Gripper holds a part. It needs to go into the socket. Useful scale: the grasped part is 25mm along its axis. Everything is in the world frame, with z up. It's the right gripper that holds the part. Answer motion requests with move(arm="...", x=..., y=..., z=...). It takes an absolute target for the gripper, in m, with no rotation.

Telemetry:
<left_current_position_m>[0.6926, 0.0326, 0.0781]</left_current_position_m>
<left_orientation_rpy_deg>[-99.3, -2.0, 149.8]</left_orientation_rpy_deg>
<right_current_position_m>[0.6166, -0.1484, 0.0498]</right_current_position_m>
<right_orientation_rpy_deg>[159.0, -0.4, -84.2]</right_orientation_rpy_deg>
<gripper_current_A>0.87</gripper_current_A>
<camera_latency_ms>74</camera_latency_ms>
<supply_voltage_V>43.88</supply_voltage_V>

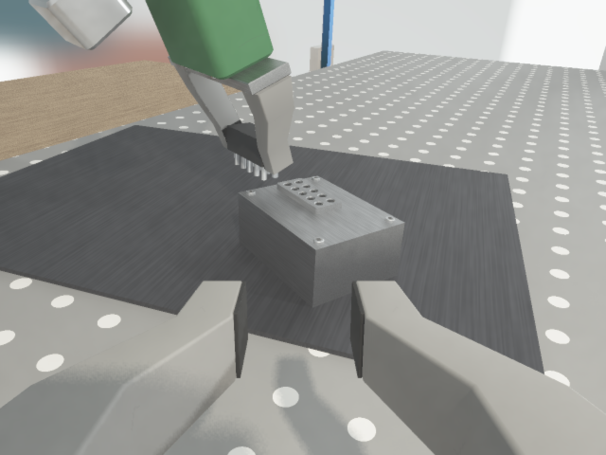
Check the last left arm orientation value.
[-99.3, -2.0, 149.8]
